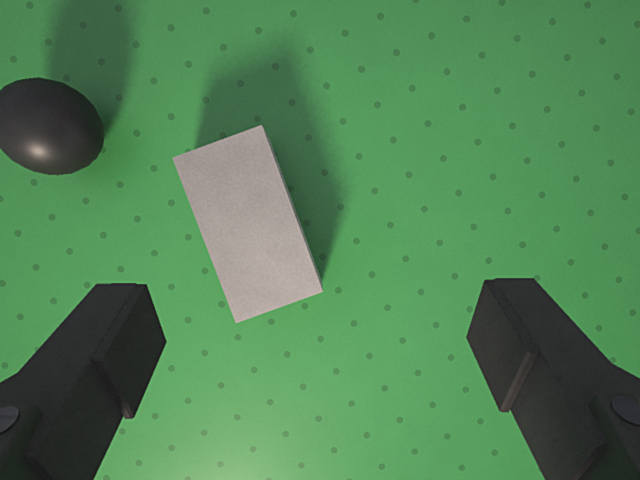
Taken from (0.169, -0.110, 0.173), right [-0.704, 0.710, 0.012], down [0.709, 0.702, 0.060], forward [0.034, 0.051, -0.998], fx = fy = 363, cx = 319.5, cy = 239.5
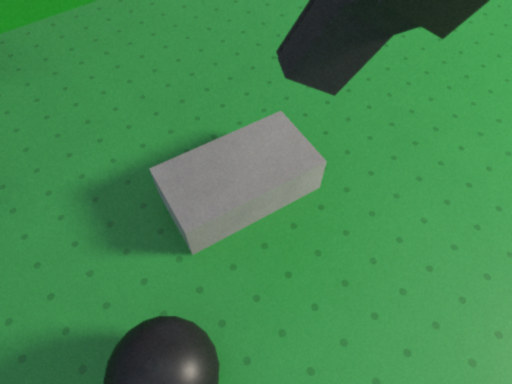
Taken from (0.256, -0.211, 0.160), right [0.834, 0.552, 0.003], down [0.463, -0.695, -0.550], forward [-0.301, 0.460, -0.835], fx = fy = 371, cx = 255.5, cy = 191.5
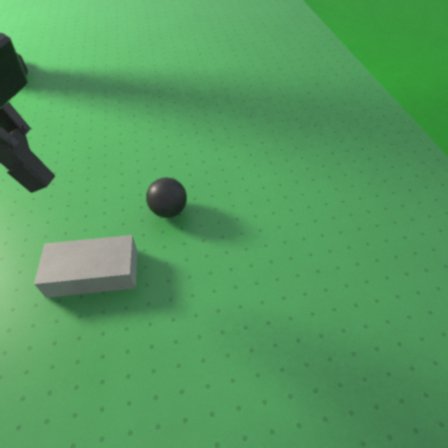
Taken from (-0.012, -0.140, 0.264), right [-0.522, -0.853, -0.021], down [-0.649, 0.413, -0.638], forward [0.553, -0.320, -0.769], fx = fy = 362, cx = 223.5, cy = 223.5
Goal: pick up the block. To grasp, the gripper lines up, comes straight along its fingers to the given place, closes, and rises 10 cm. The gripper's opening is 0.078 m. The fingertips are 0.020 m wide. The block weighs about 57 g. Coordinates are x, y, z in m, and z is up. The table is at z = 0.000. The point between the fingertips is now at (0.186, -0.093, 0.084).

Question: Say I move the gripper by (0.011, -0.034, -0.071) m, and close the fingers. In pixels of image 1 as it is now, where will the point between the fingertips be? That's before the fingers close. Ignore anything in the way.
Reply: (244, 233)

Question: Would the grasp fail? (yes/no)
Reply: no
